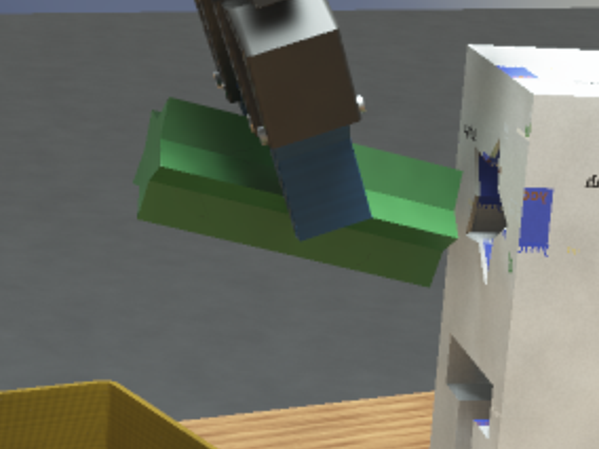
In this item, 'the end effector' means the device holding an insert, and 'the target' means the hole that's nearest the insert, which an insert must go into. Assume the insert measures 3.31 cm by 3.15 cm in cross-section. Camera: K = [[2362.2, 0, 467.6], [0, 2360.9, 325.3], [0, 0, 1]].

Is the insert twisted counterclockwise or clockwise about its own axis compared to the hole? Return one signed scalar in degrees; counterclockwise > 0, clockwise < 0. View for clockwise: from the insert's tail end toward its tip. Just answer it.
+4
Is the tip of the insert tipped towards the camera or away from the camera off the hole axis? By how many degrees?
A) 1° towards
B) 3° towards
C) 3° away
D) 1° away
C
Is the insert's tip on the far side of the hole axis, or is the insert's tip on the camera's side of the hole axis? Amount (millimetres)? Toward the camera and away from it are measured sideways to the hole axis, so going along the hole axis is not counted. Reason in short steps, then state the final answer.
Tip at (441, 225), hole at (486, 205)
Gap along the axis ≈ 10.1 mm
Pushed straight in, it lands at (476, 226)
Its miss has a component of 8.7 px away from the camera
Scale that way ≈ 0.99 px/mm
Offset = 8.7 / 0.99 = 8.8 mm
Answer: 8.8 mm to the far side
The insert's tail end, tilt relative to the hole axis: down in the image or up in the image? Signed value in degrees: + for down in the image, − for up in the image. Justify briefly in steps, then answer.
Tip at (441, 225)
50 mm back along its center line: (266, 183)
If it were straight, that would be at (259, 220)
The difference has a component of 37.5 px up in the image
At about 3.76 px/mm, that's 37.5 / 3.76 = 10.0 mm
Its tail end leans asin(10.0 / 50) = 12° that way, so its tip points down in the image
Answer: -12
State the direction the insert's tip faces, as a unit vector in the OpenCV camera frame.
[0.92, 0.21, 0.32]
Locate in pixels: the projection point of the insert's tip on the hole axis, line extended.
(449, 204)
